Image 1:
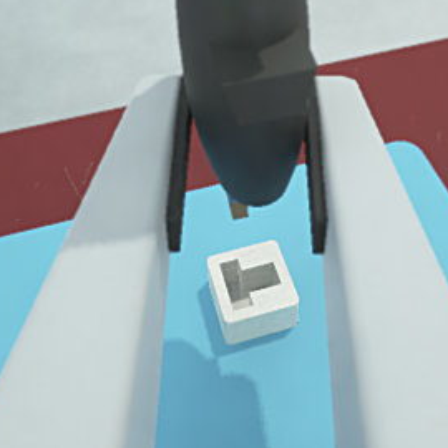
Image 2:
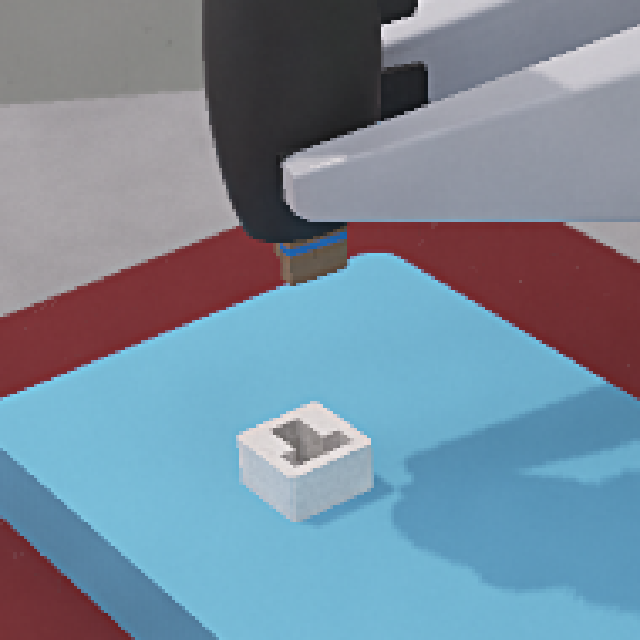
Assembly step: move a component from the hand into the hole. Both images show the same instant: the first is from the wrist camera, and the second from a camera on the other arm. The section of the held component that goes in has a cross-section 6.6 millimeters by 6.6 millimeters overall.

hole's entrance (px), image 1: (251, 279)
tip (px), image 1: (254, 193)
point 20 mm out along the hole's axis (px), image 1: (251, 186)
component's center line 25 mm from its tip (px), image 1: (243, 37)
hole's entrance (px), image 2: (303, 438)
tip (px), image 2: (302, 264)
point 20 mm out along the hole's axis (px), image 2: (291, 272)
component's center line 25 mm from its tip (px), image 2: (292, 41)
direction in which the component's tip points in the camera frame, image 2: [0.04, 0.87, 0.49]
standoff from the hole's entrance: 20.4 mm
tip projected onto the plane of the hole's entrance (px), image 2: (315, 434)
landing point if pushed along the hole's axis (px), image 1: (254, 288)

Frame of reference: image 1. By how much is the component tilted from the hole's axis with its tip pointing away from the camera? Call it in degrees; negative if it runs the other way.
+1

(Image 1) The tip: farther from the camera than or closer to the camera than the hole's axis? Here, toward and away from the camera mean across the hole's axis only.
closer

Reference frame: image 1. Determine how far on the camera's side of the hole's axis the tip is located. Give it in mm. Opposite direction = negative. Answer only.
+1.4

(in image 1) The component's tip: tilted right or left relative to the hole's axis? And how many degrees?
right, 2°

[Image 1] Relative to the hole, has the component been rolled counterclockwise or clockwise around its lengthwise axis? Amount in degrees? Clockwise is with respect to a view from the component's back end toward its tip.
clockwise, 5°
